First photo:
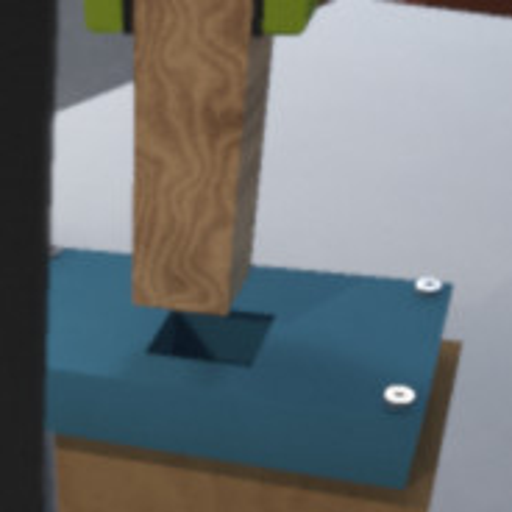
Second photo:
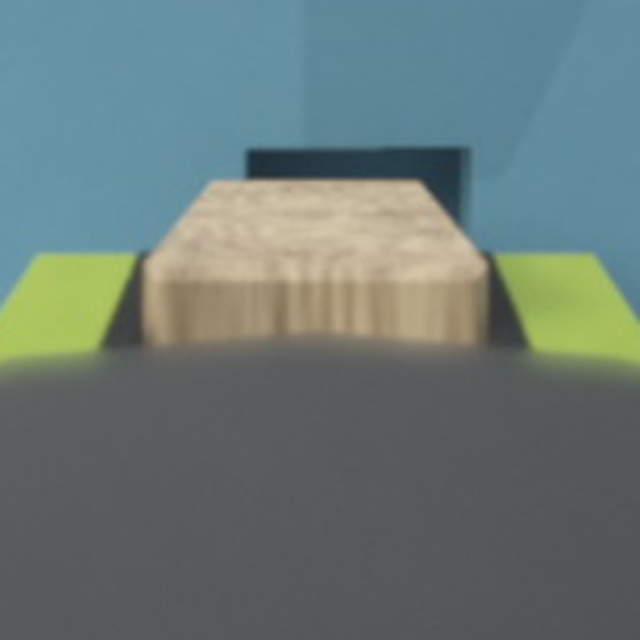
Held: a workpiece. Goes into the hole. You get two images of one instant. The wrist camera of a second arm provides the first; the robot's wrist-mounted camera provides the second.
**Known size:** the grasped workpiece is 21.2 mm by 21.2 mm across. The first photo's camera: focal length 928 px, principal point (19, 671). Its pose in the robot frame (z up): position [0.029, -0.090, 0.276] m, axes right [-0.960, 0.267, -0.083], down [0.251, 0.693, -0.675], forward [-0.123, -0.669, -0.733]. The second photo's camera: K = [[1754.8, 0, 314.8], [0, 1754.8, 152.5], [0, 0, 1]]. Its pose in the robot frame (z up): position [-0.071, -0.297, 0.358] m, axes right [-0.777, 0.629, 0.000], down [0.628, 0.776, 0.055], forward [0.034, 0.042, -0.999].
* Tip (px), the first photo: (192, 290)
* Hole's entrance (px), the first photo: (211, 333)
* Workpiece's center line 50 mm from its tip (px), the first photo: (206, 28)
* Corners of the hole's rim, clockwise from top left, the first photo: (174, 303), (276, 314), (251, 367), (144, 353)
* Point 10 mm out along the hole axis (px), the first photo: (214, 292)
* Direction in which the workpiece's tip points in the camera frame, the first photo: [0.08, 0.68, 0.73]
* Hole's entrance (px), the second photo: (359, 260)
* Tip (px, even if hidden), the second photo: (315, 283)
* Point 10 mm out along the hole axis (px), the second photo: (361, 271)
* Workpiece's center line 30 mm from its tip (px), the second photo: (315, 328)
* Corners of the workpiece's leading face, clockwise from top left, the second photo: (220, 189), (409, 189), (409, 376), (221, 376)
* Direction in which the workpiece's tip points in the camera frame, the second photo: [0.00, -0.05, 1.00]
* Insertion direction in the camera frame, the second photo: [0.00, -0.05, 1.00]
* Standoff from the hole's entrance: 10.3 mm
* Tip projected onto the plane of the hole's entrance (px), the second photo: (315, 271)
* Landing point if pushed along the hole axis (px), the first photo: (189, 333)
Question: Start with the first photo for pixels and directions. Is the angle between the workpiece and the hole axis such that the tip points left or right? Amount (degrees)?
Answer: 0°
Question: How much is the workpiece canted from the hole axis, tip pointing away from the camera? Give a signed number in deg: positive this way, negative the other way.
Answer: 0
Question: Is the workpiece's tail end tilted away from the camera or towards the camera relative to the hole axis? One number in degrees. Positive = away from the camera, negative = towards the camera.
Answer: 0
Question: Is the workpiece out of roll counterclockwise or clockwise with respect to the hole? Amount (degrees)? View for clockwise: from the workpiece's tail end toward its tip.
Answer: Clockwise, 1°
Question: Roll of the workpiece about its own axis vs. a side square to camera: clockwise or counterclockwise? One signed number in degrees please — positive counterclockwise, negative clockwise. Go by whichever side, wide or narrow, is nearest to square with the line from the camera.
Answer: -15
